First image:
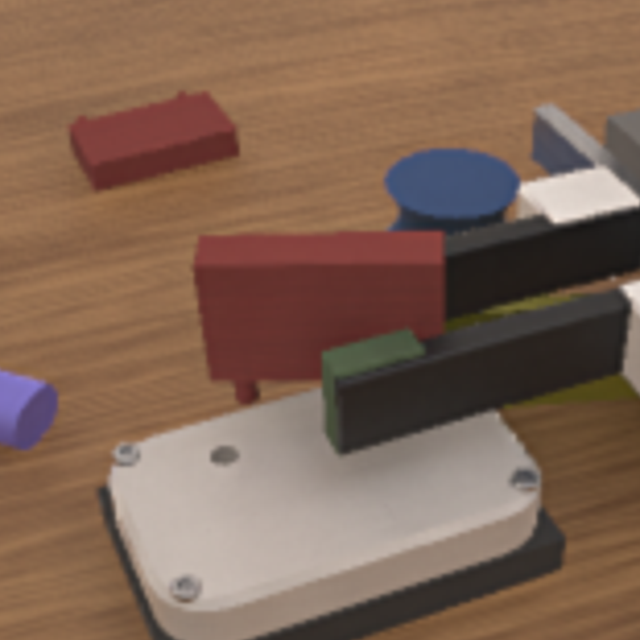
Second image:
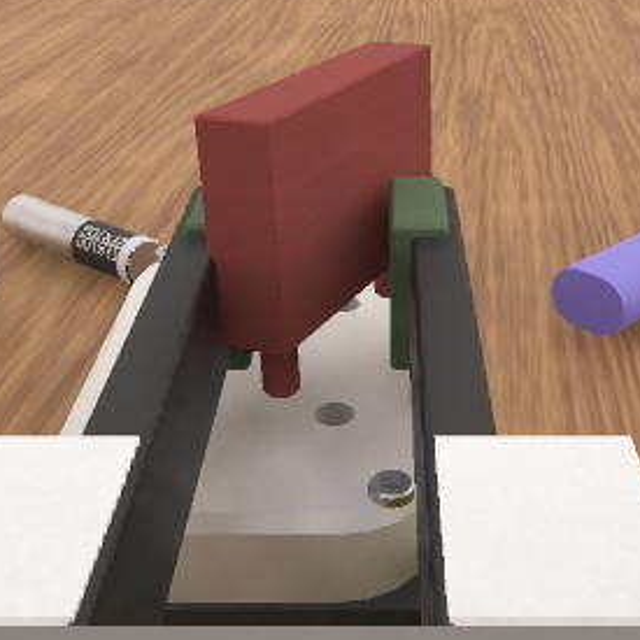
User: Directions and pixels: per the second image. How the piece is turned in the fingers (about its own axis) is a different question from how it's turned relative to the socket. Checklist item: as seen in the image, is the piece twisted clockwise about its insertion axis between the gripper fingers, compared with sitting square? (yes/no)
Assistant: Yes
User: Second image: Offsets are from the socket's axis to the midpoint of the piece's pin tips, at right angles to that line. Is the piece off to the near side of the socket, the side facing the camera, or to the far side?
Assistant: near
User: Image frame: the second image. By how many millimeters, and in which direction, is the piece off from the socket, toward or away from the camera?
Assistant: 6.7 mm toward the camera
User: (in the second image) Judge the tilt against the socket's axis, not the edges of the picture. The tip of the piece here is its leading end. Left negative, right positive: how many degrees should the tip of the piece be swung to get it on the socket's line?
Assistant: -2°
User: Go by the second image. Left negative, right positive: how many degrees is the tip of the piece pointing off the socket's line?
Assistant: 2°
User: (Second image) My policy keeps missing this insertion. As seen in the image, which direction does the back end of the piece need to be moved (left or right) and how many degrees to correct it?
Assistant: Right, 2 degrees
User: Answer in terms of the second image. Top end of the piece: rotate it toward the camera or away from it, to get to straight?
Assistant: Toward
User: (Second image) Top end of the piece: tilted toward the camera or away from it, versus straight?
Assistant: Away
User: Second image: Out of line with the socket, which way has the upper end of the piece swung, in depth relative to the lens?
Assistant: Away from the lens
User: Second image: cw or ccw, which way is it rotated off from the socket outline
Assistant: cw
